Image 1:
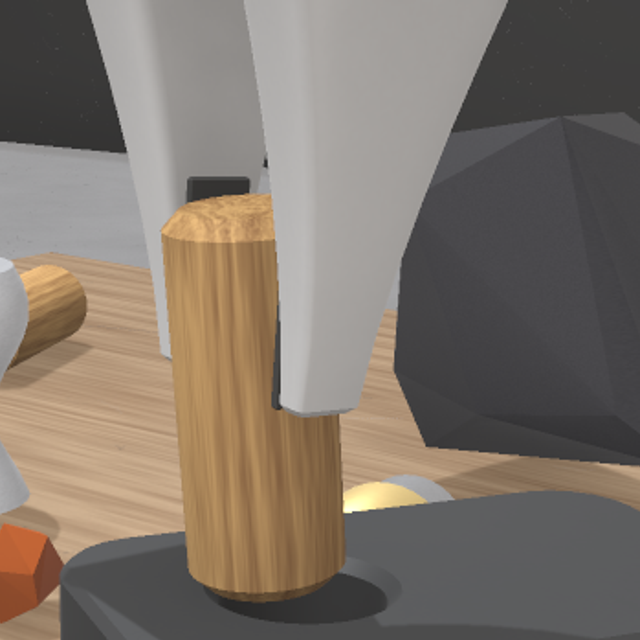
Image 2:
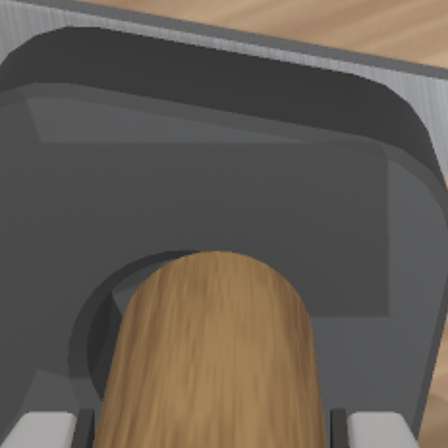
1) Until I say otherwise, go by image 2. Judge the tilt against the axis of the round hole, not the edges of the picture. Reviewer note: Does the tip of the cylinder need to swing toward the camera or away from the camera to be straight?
The tip needs to swing 5° toward the camera.
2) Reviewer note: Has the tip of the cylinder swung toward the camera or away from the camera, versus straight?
The tip has swung 5° away from the camera.
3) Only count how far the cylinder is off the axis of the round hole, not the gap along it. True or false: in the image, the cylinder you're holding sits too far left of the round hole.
False
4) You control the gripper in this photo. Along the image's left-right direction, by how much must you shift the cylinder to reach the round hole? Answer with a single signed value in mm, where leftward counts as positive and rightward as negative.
+2.5 mm
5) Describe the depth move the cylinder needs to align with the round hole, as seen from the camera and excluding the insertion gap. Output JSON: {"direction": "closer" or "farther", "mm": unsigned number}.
{"direction": "farther", "mm": 3.3}
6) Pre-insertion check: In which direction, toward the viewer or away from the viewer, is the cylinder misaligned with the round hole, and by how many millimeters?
Toward the viewer, 3.3 mm
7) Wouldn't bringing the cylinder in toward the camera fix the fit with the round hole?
No
